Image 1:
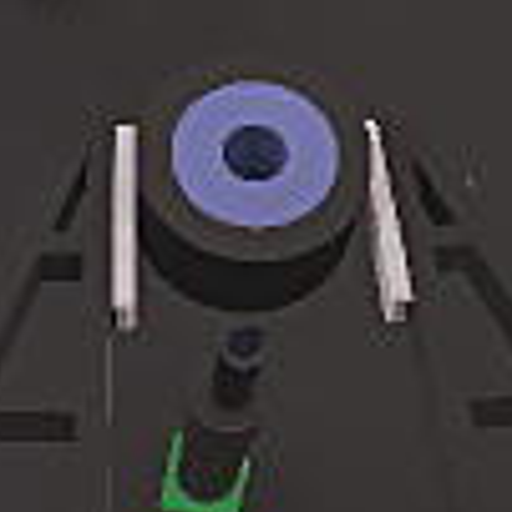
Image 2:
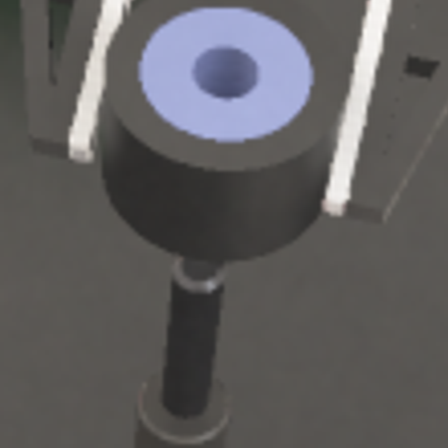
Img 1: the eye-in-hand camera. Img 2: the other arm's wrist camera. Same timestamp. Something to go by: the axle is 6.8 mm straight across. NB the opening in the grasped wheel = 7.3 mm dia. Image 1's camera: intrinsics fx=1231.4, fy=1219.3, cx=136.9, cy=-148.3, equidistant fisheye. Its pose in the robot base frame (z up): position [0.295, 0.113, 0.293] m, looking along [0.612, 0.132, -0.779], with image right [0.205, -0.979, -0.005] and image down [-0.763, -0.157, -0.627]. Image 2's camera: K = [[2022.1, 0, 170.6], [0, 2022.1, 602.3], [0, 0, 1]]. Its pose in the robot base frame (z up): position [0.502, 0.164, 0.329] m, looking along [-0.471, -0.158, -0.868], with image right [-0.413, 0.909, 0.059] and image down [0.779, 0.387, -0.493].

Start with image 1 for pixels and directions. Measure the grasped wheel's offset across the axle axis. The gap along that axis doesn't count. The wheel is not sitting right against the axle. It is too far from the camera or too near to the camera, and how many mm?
Too far from the camera, by 8.0 mm.
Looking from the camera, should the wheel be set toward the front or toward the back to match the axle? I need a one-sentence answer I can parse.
It should be set toward the front.
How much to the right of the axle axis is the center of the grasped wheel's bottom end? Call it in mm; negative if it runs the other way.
-3.9
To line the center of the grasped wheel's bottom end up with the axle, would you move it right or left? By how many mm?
right, 3.9 mm
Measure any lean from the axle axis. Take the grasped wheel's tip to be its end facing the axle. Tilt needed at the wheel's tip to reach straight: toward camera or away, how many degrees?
Away, 3°
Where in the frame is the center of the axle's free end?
x=244, y=343
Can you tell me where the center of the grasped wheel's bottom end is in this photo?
x=243, y=215
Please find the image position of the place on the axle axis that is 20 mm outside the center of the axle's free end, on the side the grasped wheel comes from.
x=255, y=301
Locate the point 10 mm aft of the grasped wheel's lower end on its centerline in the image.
x=250, y=179
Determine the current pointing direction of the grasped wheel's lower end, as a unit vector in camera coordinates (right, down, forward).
[0.00, 0.67, 0.74]
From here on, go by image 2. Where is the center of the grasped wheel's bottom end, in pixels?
x=216, y=172
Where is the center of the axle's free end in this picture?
x=199, y=266
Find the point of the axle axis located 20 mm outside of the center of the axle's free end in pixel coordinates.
x=211, y=161
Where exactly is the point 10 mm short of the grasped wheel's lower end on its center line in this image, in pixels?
x=222, y=114
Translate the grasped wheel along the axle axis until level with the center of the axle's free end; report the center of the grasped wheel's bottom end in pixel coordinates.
x=199, y=321
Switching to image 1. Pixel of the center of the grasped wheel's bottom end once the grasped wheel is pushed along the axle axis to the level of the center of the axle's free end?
x=229, y=286
